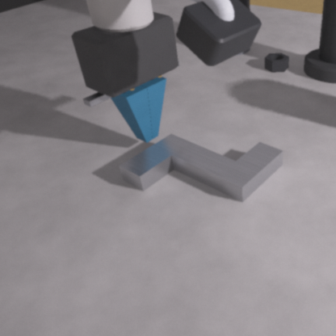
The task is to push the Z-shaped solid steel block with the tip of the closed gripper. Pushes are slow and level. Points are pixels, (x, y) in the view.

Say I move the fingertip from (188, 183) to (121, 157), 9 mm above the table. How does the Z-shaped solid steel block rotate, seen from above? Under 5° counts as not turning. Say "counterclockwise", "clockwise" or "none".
clockwise
